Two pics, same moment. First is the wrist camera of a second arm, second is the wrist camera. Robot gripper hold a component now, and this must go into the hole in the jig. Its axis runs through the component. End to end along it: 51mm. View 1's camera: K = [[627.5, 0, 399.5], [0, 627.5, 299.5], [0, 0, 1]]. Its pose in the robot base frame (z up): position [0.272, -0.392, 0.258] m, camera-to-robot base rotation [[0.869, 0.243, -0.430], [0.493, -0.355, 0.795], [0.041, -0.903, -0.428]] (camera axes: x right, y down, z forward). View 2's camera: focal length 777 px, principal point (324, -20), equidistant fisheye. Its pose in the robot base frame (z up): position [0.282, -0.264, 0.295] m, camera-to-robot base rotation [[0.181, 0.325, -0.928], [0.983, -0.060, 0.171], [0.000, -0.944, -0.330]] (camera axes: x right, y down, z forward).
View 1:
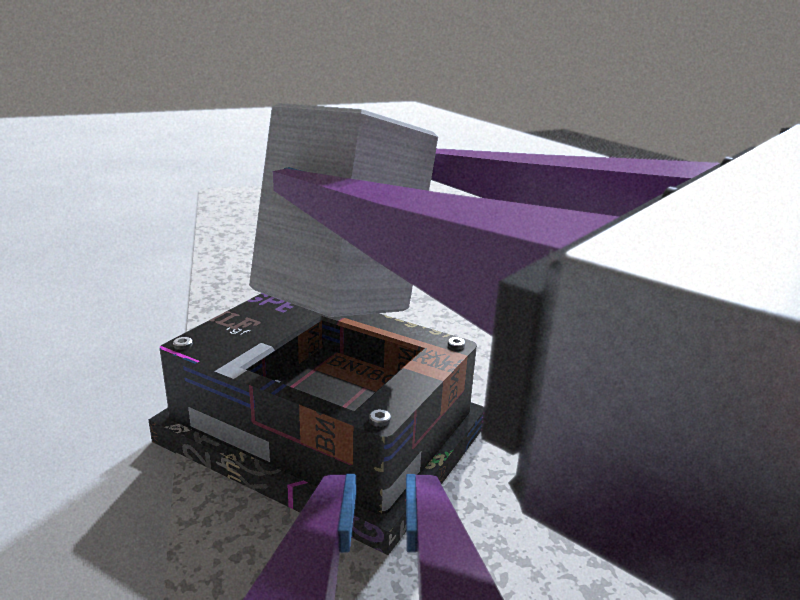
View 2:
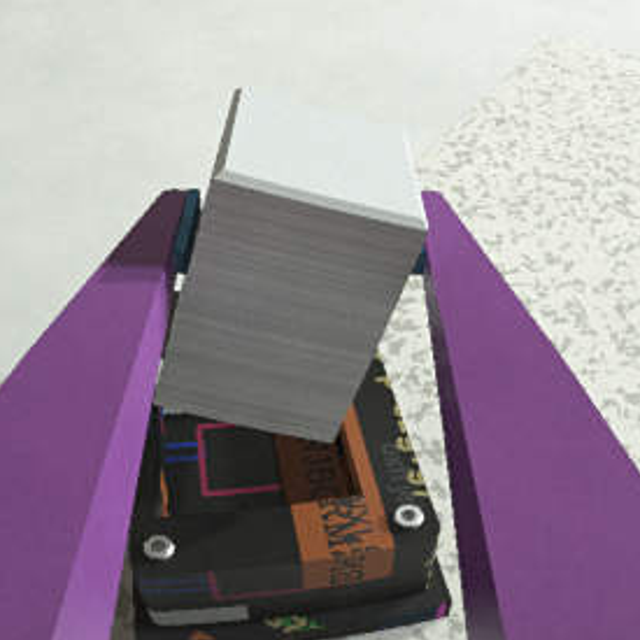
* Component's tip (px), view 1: (329, 301)
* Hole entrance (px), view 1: (335, 357)
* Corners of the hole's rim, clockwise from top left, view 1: (244, 366), (321, 317), (420, 348), (354, 408)
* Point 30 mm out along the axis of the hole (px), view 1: (335, 262)
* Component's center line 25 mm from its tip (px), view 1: (342, 213)
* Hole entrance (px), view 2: (248, 433)
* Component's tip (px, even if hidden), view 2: (248, 369)
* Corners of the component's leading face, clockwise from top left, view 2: (183, 303), (322, 336), (323, 441), (159, 405)
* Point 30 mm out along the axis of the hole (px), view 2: (238, 334)
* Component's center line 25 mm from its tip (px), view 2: (281, 273)
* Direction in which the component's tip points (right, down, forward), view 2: [-0.28, 0.93, 0.25]
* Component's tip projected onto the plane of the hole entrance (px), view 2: (253, 422)
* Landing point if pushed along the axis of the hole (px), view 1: (330, 352)
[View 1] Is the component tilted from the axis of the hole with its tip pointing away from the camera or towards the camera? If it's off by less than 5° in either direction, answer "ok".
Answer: Towards
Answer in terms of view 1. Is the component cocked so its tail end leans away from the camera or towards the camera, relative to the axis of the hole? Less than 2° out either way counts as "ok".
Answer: Away
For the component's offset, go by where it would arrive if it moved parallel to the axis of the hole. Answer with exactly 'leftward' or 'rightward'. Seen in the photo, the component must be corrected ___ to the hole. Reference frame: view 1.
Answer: rightward
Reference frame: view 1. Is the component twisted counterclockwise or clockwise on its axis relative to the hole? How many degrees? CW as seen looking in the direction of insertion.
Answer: 10° clockwise
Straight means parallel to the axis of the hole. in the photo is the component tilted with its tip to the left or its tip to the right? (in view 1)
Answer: left
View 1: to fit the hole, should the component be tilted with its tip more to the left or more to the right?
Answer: right
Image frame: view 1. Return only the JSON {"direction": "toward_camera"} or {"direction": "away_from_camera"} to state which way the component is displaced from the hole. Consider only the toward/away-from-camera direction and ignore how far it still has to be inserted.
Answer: {"direction": "away_from_camera"}
